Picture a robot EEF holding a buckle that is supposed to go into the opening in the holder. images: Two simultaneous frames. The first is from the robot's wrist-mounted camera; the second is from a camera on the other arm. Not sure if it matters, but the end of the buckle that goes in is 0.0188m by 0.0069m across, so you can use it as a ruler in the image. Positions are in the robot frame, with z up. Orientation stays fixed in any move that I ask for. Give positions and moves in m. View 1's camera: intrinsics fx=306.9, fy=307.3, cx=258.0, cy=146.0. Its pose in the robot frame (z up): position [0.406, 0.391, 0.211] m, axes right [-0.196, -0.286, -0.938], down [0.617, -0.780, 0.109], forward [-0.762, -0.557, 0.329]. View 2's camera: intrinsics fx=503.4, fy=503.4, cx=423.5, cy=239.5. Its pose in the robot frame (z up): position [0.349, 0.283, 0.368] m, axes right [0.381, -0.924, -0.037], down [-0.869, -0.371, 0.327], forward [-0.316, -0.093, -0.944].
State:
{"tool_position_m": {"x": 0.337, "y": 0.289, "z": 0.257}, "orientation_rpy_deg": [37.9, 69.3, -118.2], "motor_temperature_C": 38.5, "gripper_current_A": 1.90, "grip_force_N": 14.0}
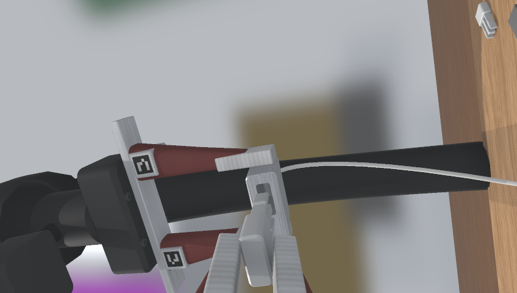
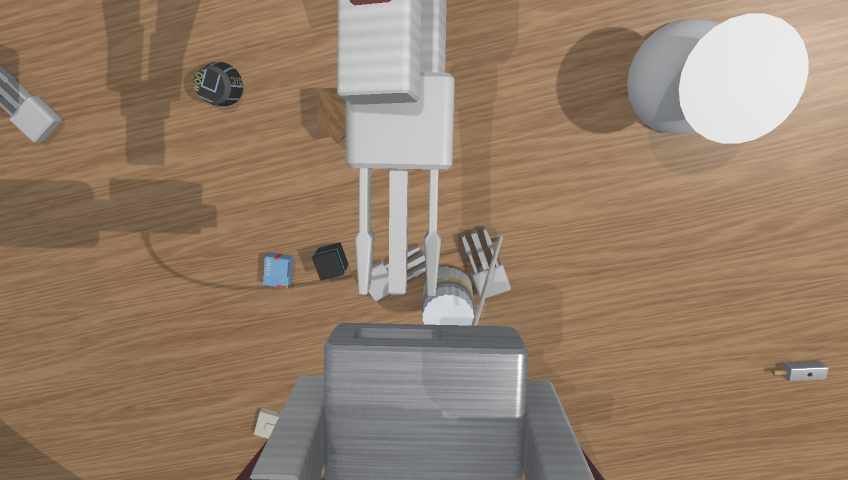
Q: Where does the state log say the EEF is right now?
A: {"x": 0.337, "y": 0.289, "z": 0.257}
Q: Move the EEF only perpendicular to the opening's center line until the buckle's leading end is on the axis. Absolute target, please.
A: {"x": 0.337, "y": 0.289, "z": 0.257}
